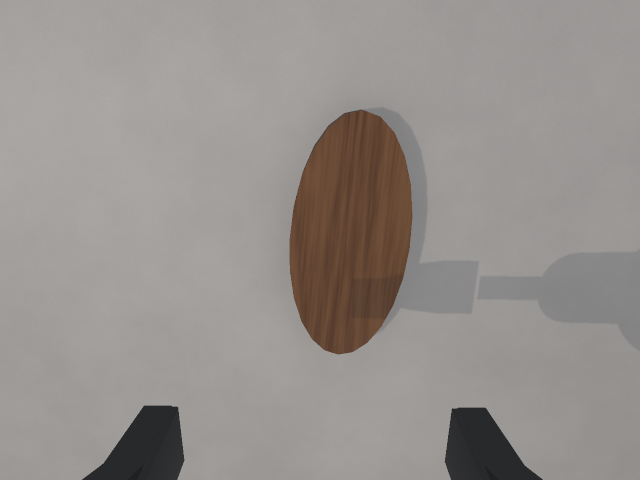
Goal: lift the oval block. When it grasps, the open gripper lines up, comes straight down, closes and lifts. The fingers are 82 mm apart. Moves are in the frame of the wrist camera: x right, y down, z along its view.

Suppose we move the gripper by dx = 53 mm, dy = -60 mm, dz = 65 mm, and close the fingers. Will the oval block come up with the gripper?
No
